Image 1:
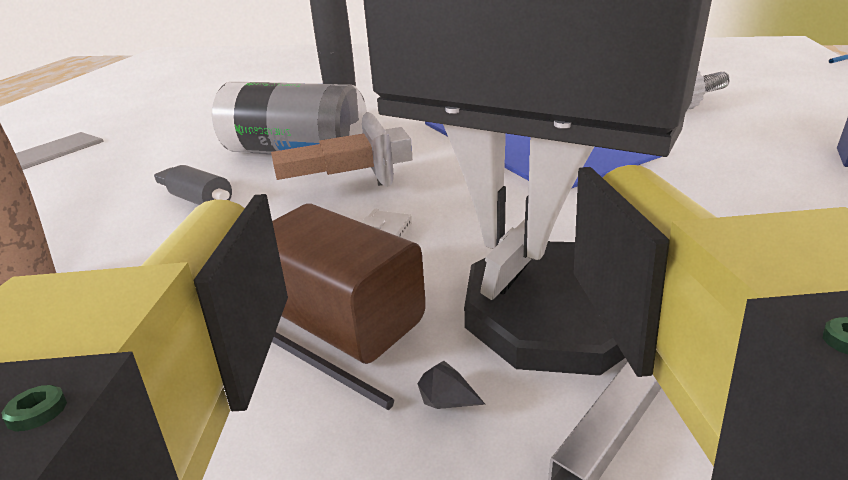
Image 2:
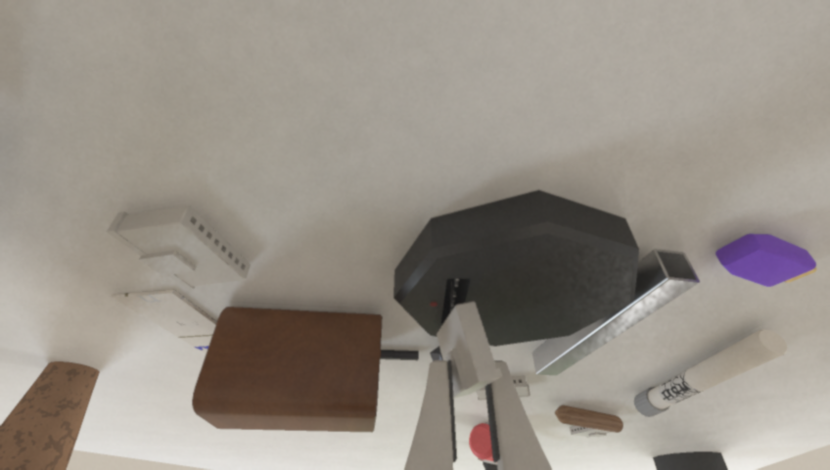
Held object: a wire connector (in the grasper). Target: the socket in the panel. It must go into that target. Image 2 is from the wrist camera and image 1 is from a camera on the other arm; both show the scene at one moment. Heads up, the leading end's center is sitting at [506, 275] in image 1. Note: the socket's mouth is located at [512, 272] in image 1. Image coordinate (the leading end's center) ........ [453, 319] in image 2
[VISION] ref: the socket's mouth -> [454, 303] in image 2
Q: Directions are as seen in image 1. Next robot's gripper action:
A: Tilt the wire connector's rear end 9 degrees left and 13 degrees farther from the camera, pivoting on its leading end. Roll it 7 degrees counterclockwise, as seen from its rear end. Move the wire connector 2 mm right and 5 mm farther from the camera. Then push it straight in.
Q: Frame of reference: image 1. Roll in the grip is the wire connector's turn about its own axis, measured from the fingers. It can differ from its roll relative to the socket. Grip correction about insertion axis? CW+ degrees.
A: -9°
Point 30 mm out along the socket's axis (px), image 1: [514, 201]
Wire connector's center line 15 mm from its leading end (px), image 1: [514, 247]
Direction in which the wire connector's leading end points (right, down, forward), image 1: [-0.07, 0.69, 0.72]
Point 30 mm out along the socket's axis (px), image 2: [462, 419]
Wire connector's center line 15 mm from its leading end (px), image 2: [469, 371]
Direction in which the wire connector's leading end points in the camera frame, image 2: [-0.23, -0.85, 0.47]
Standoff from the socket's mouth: 2 mm
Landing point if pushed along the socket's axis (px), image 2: [453, 311]
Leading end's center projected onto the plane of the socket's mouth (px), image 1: [506, 280]
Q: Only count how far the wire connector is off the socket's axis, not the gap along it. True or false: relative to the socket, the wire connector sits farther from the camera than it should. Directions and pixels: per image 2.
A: True
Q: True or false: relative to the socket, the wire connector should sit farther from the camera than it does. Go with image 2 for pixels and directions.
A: False
